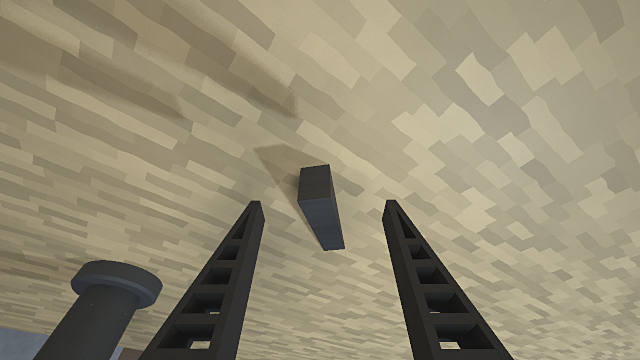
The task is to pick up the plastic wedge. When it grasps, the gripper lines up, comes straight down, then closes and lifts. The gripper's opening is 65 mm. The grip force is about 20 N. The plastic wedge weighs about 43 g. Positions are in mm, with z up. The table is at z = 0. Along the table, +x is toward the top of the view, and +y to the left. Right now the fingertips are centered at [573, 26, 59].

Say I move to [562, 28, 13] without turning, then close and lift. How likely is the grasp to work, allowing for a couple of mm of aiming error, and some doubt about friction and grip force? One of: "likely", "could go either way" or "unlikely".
could go either way

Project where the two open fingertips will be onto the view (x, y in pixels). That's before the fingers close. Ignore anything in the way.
[273, 171] and [365, 171]

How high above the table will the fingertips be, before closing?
13 mm

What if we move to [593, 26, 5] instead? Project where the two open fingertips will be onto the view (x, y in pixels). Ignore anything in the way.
[273, 127] and [373, 126]

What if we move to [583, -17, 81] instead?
[348, 232] and [497, 231]

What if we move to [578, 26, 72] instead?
[256, 222] and [391, 221]
